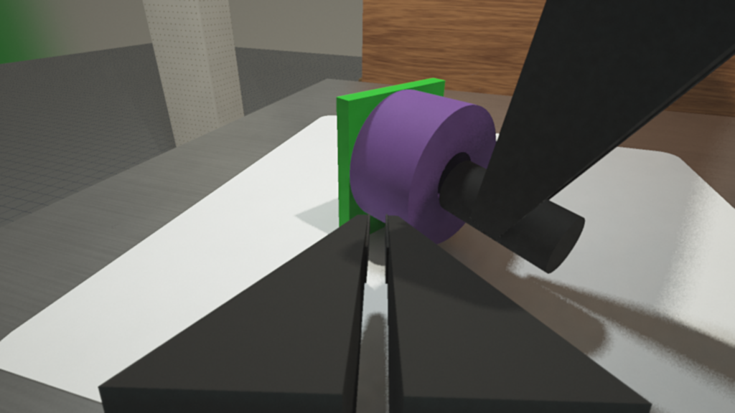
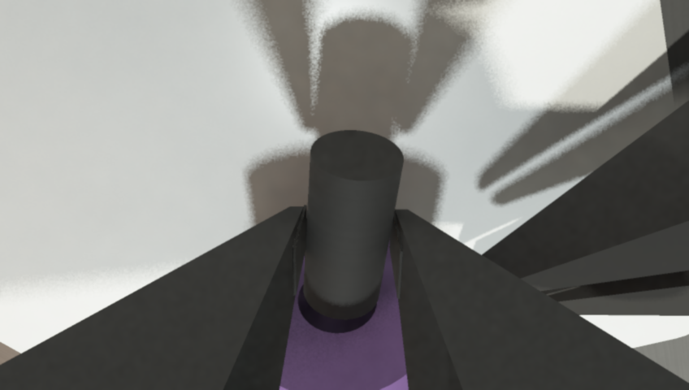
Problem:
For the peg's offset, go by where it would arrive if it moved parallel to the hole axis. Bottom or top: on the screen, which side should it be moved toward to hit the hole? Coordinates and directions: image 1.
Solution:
top
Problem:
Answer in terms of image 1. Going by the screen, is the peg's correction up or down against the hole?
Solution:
The correction is up on the screen.
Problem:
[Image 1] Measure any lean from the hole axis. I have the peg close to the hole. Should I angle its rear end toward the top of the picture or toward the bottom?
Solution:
Top
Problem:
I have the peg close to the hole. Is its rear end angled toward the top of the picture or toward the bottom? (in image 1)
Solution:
Bottom
